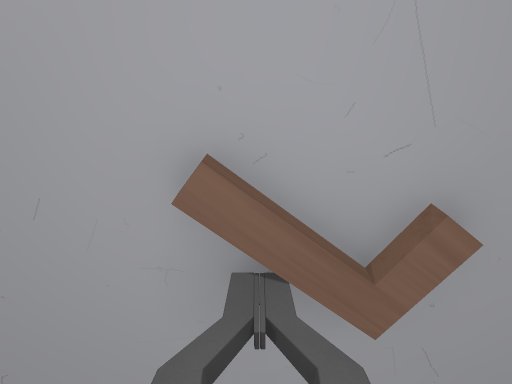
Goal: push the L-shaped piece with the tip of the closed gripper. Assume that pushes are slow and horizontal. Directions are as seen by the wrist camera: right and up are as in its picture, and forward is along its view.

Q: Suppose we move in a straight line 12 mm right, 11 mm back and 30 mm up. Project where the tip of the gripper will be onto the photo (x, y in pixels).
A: (291, 212)

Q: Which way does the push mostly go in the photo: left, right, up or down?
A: up

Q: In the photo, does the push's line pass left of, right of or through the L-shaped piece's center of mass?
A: Left of it

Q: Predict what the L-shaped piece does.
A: It slides, and turns clockwise by about 30° (seen from above).
